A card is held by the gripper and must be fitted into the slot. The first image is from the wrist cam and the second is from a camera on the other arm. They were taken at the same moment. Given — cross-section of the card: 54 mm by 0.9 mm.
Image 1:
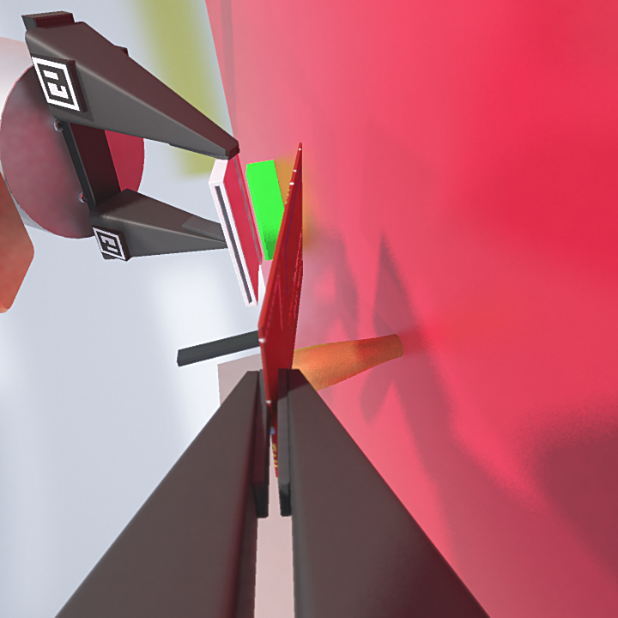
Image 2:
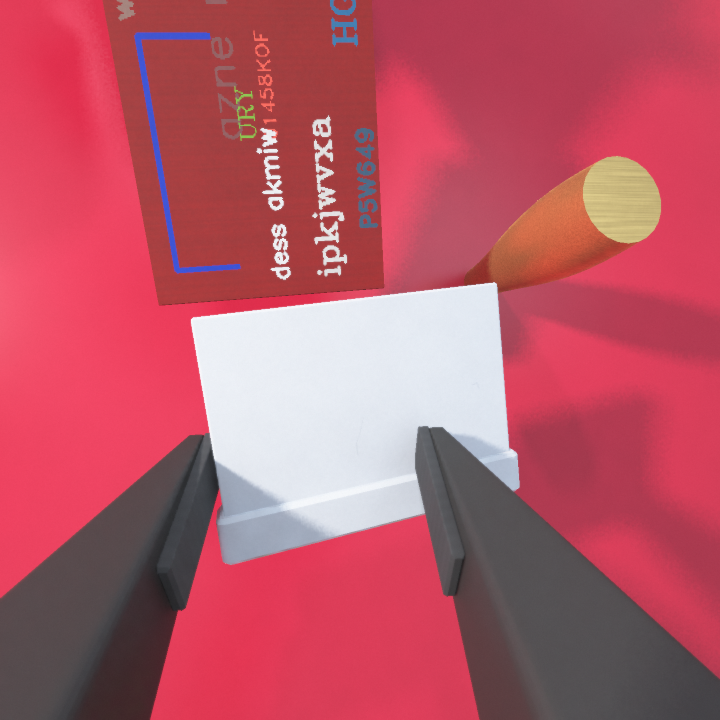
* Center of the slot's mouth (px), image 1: (236, 251)
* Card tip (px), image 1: (301, 217)
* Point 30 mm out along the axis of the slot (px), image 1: (230, 297)
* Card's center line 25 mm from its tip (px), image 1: (295, 254)
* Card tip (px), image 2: (275, 296)
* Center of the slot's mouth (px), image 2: (354, 299)
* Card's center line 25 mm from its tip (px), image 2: (263, 186)
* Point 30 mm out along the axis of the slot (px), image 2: (334, 132)
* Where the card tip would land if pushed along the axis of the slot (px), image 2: (277, 309)
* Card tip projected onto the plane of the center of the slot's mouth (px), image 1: (300, 213)

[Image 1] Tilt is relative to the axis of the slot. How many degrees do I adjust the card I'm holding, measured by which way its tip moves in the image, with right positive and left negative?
-8.1°

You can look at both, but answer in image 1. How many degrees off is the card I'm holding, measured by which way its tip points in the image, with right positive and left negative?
8.1°

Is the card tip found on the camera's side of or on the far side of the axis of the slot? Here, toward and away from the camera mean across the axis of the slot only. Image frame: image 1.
Camera's side

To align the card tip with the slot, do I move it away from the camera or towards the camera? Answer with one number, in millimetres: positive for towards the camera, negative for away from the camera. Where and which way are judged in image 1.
-17.2

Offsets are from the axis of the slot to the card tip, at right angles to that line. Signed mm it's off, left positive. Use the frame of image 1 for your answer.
-25.3 mm

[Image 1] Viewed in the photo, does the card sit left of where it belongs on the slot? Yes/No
No

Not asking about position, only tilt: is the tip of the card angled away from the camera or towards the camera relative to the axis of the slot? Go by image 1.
Towards

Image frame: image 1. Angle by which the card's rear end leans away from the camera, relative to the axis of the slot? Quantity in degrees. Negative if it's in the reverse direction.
2.6

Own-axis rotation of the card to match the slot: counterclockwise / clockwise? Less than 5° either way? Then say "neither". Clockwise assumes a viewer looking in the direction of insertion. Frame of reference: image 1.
Counterclockwise

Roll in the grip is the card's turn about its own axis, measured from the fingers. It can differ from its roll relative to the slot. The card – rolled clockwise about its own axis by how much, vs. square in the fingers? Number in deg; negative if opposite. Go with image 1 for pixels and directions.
0.0
